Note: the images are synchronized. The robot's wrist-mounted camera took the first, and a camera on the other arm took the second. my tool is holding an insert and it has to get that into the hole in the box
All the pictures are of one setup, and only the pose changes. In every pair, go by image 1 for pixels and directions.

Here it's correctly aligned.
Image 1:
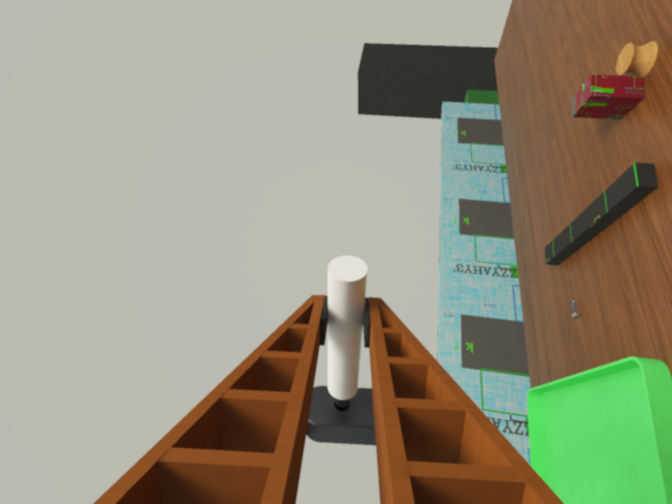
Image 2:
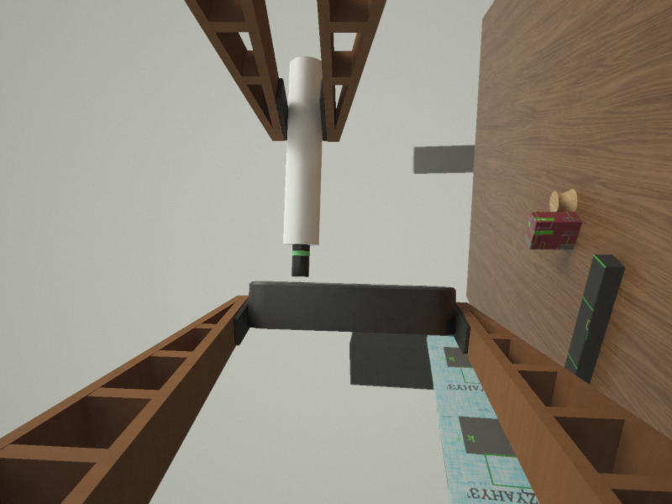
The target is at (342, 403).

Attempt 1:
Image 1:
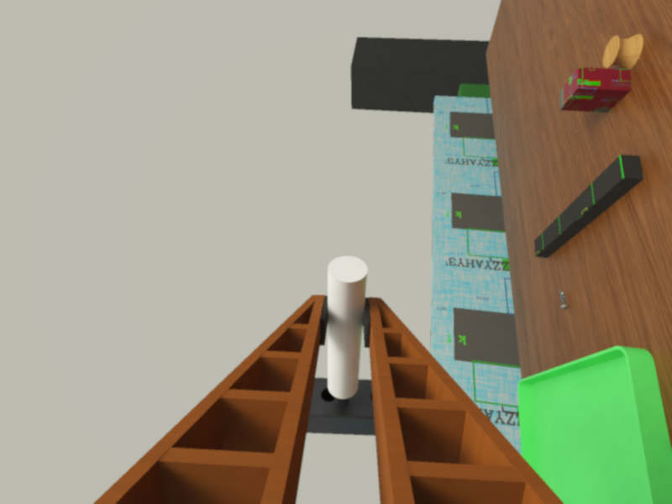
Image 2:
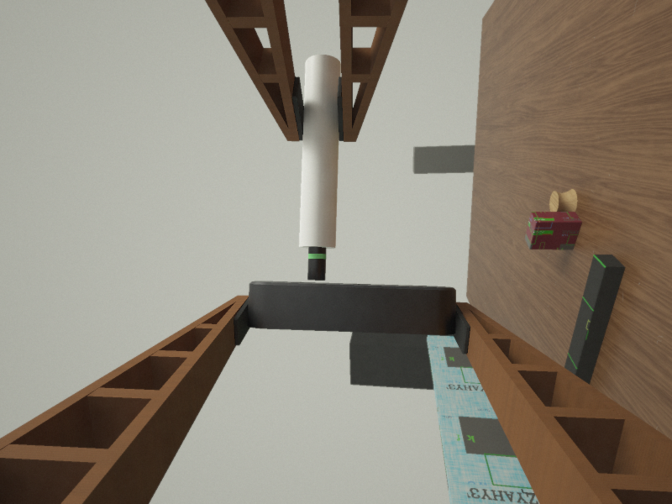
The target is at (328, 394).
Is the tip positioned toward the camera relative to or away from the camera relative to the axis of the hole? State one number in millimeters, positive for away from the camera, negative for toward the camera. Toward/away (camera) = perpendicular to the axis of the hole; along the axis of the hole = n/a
-3.2
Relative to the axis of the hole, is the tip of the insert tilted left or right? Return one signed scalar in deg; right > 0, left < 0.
0
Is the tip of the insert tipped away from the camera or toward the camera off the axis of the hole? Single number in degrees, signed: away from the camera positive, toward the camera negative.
0
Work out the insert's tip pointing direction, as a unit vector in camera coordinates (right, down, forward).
[-0.01, 0.78, 0.62]

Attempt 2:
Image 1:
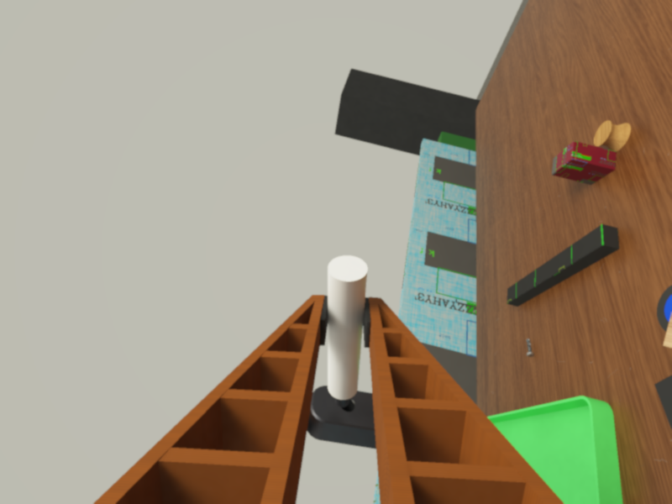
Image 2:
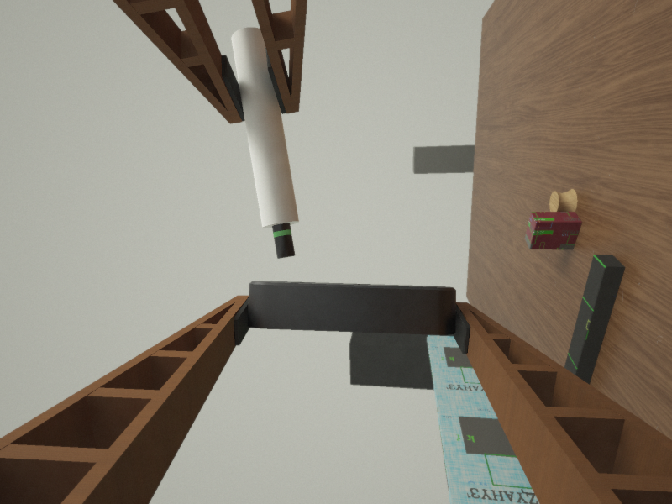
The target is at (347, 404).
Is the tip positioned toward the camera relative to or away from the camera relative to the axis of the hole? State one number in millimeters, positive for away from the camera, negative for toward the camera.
-6.0
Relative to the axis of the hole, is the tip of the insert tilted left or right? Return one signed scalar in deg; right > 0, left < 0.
10
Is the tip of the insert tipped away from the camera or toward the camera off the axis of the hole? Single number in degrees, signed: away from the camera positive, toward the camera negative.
6
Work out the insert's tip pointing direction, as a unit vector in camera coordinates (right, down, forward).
[-0.01, 0.79, 0.61]

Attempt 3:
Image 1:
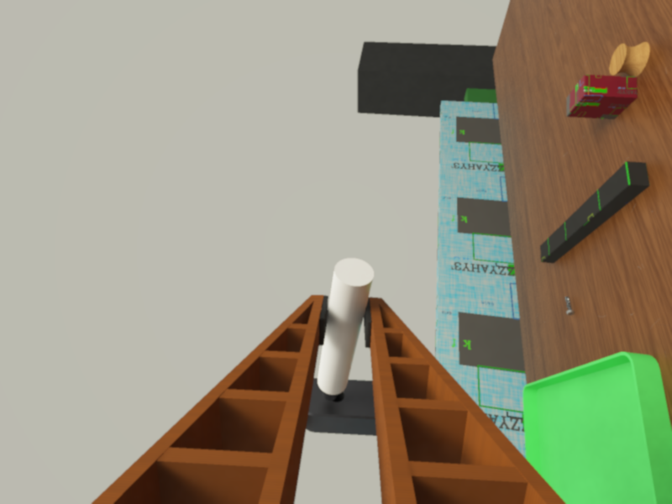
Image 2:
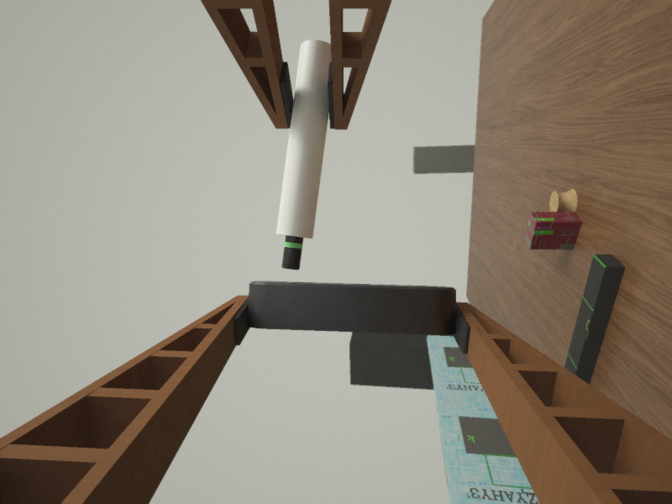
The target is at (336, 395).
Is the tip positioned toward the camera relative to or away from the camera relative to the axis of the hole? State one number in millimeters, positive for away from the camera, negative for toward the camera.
-2.8
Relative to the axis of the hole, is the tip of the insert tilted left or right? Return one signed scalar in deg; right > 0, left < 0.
-6
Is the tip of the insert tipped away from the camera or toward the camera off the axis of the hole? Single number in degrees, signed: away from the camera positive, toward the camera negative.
3
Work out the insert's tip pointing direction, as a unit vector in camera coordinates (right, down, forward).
[-0.11, 0.75, 0.66]

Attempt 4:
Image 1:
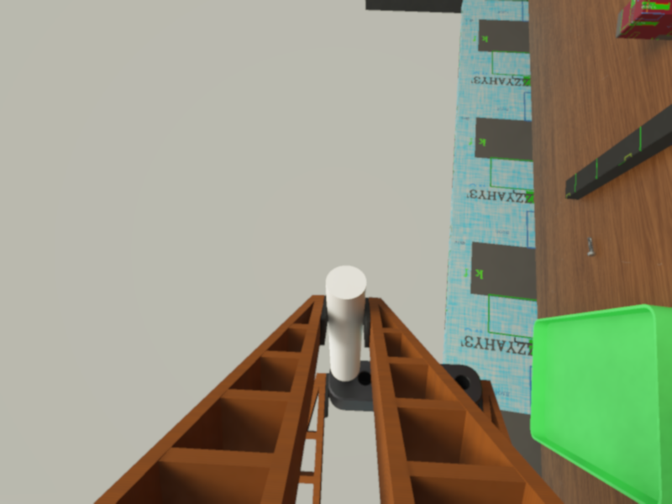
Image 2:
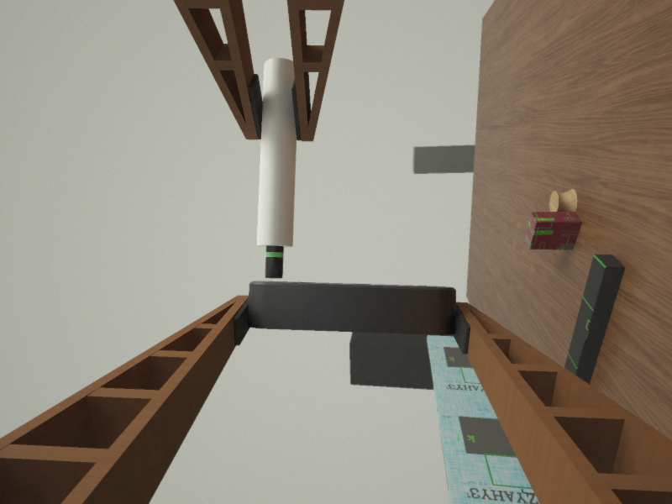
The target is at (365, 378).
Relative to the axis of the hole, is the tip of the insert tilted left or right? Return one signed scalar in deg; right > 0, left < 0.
0
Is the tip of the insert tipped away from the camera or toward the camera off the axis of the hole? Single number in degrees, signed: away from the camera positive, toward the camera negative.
0
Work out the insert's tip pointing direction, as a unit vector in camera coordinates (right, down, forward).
[0.01, 0.63, 0.77]
